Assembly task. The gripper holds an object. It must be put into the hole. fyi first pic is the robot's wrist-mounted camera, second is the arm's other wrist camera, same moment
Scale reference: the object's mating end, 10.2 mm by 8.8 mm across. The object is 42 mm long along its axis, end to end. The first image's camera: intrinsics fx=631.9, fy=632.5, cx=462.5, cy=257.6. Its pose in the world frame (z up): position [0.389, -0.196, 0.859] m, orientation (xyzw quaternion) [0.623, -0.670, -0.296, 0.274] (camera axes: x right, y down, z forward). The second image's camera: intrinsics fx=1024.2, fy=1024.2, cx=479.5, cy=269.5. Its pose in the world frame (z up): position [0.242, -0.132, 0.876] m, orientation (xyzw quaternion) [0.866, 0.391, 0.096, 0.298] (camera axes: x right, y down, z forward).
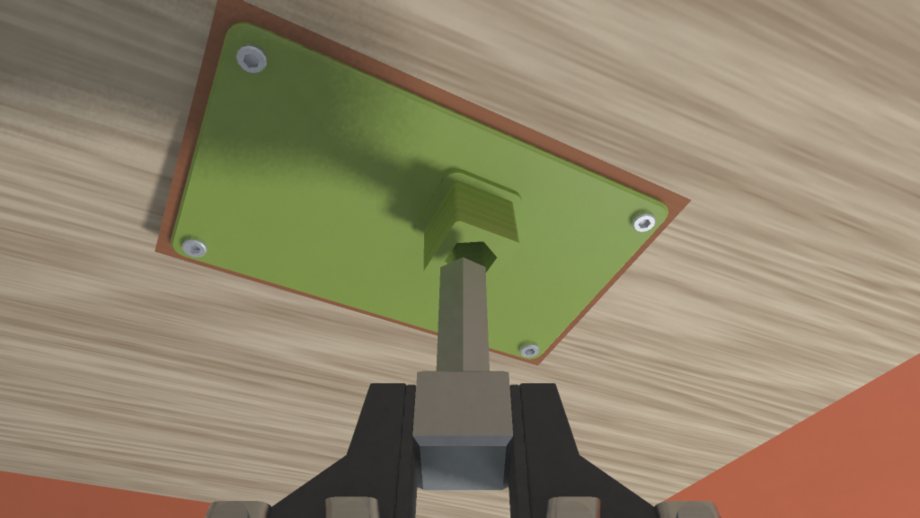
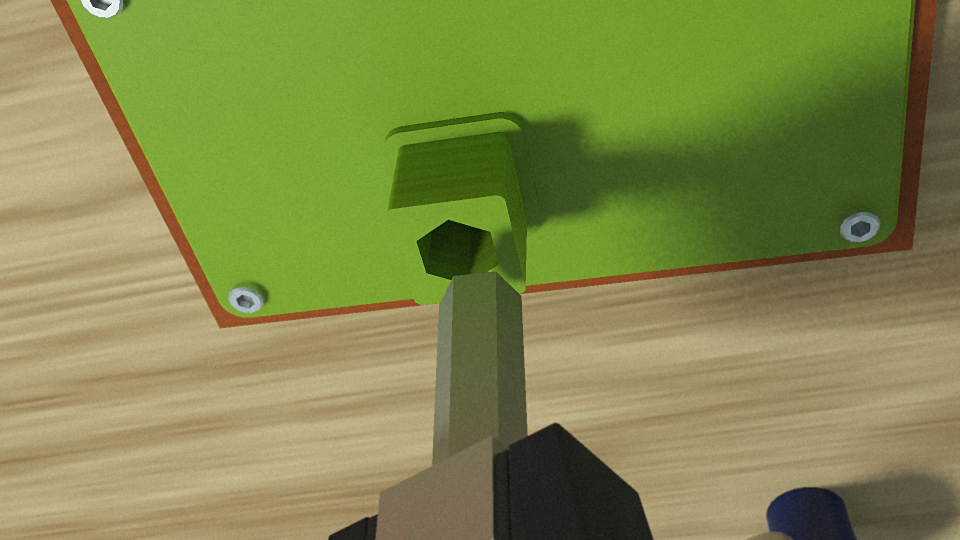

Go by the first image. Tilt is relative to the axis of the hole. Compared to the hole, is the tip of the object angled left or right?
Right.
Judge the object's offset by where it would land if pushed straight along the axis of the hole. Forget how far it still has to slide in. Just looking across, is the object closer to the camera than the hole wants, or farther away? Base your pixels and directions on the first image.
closer
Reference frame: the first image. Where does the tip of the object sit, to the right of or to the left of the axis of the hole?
left
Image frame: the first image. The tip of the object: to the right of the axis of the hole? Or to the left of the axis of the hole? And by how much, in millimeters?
left, 1.9 mm
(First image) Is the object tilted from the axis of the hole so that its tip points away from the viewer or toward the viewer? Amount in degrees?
away, 2°
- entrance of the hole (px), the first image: [471, 259]
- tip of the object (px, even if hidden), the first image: [462, 274]
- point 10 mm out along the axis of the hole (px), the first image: [473, 293]
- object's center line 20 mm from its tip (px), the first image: [462, 352]
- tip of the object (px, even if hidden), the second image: [480, 297]
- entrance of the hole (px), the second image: [457, 252]
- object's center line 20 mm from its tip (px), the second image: [480, 423]
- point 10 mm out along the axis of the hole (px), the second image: [452, 307]
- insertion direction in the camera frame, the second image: [0.05, -0.66, 0.75]
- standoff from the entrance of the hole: 7.3 mm
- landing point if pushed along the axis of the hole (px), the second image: [482, 258]
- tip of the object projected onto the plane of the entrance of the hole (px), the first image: [461, 250]
